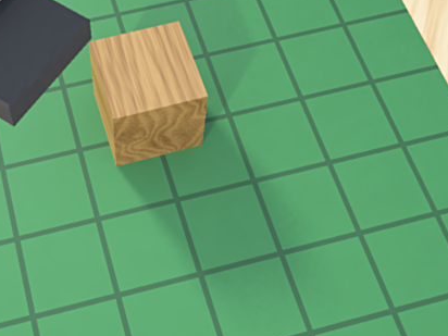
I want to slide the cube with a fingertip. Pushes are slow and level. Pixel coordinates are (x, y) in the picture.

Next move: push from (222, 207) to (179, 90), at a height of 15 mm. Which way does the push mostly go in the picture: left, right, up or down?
up

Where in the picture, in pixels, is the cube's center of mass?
(147, 94)

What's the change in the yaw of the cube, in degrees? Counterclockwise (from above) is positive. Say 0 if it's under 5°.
40
